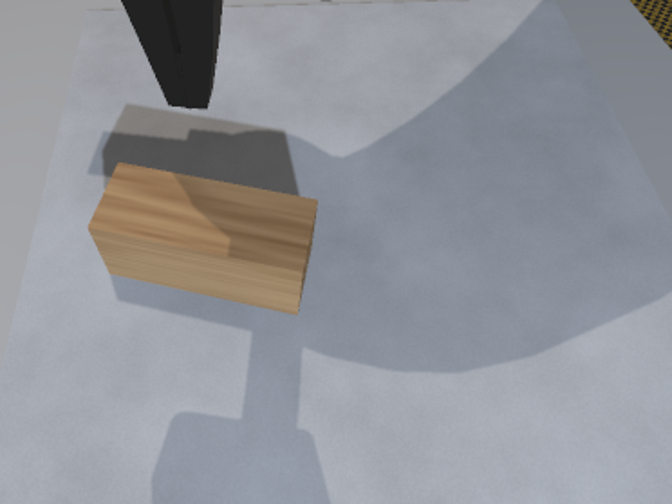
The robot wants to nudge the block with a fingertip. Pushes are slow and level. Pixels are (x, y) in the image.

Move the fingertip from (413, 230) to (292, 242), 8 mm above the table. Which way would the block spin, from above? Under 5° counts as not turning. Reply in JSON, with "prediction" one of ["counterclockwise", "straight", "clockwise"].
{"prediction": "straight"}
